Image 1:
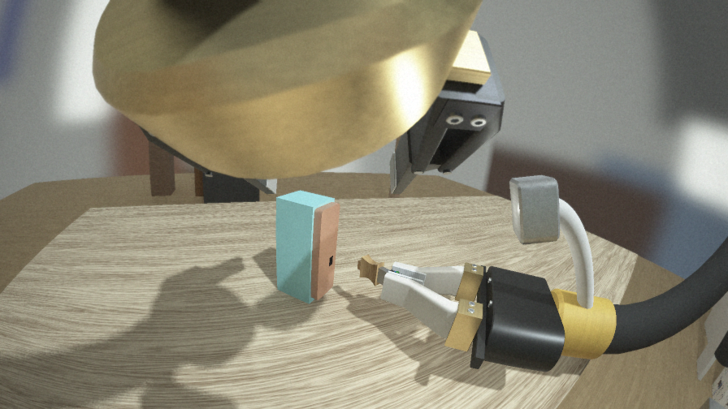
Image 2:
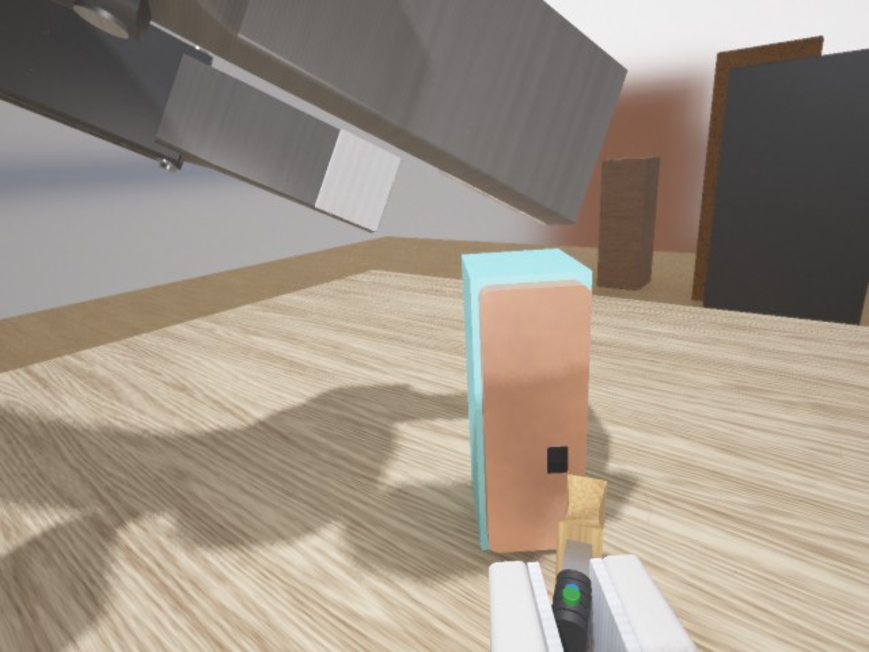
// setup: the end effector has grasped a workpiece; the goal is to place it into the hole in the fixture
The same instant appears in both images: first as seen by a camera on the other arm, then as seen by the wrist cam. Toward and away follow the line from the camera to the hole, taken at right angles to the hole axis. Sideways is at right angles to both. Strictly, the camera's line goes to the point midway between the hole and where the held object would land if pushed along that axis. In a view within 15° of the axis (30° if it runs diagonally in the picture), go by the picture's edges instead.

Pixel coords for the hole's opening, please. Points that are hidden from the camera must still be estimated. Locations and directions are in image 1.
x=331, y=261

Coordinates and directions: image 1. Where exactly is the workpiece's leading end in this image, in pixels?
x=359, y=263

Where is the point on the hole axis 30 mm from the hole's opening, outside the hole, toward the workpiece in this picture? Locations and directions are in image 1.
x=360, y=270

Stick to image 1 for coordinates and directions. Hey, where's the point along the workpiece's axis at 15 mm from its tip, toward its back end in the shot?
x=372, y=270

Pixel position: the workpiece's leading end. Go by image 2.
x=586, y=502

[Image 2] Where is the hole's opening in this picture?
x=557, y=460

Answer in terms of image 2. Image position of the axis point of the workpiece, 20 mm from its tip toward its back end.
x=579, y=557

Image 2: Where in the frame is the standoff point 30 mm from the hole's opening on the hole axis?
x=587, y=529

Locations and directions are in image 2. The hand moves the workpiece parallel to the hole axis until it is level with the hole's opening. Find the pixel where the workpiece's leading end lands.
x=557, y=440

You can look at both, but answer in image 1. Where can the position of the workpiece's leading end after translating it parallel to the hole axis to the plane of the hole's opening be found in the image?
x=331, y=254

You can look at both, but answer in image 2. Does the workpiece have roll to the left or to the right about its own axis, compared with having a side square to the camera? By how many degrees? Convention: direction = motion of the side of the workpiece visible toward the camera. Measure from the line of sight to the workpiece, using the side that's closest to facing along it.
3.2° left

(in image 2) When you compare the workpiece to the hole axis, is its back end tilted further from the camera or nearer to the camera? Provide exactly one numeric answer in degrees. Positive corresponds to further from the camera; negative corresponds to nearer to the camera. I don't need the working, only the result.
-11.0

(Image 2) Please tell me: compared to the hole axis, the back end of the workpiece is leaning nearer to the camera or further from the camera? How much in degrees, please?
11.0° nearer

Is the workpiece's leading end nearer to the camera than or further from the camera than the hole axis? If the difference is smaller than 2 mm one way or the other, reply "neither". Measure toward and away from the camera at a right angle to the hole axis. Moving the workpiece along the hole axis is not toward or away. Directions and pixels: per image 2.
Nearer

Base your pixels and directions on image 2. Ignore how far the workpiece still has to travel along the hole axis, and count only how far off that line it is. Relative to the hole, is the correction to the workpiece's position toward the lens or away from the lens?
Away from the lens

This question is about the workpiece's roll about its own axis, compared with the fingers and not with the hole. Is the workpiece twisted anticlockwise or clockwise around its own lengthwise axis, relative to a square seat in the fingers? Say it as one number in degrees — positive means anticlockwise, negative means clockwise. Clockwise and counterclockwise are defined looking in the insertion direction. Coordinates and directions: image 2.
-1.9

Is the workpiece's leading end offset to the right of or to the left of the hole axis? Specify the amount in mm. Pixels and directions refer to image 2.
2.4 mm right

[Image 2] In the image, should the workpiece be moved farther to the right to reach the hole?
No

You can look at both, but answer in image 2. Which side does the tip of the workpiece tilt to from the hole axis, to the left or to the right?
Right
